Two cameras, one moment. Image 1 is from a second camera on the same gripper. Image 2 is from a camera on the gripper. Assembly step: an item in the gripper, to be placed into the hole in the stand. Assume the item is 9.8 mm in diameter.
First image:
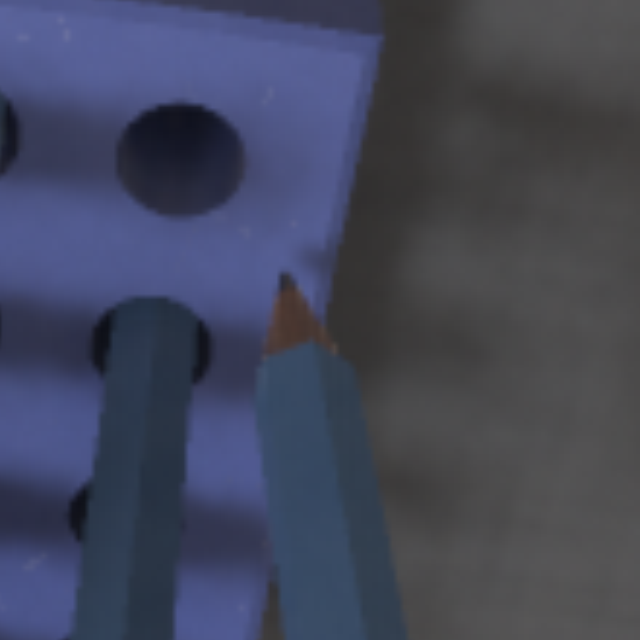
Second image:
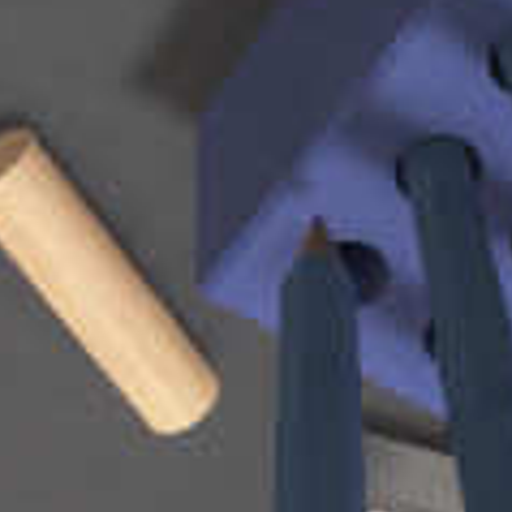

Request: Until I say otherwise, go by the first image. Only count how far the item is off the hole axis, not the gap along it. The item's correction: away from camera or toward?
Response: Toward the camera.

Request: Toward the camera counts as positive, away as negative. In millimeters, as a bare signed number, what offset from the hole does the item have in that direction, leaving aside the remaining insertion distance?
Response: -9.7

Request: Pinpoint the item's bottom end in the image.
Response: (285, 275)

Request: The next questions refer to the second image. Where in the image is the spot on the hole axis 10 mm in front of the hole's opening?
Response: (353, 316)

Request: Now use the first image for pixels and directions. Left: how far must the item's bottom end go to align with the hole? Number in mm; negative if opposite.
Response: 10.7

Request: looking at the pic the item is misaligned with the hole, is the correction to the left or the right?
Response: to the left

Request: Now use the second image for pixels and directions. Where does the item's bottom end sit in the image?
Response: (317, 217)

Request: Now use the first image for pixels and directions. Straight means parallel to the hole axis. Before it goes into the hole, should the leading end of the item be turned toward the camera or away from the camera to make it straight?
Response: away

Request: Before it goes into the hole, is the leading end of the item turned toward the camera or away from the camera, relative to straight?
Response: toward

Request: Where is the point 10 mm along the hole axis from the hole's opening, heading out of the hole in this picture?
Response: (175, 207)

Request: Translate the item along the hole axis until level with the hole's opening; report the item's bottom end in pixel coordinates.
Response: (285, 252)

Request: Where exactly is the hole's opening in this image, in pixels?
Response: (180, 161)

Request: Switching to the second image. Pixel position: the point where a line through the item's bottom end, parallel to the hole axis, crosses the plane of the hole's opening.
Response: (315, 199)

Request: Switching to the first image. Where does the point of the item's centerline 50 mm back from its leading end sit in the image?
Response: (342, 617)

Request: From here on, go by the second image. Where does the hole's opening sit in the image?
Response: (348, 275)

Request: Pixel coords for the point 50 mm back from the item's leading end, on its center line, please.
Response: (319, 426)

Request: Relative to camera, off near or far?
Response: Near
